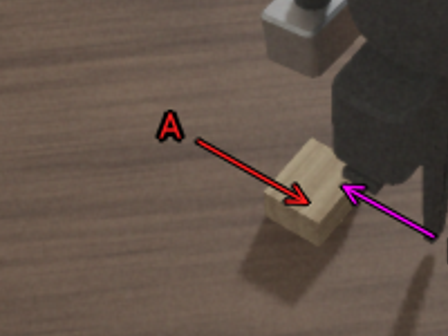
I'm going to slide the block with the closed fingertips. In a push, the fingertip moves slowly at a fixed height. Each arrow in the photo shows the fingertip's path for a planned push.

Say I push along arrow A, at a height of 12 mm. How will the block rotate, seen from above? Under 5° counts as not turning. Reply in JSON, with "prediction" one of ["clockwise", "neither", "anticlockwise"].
{"prediction": "anticlockwise"}
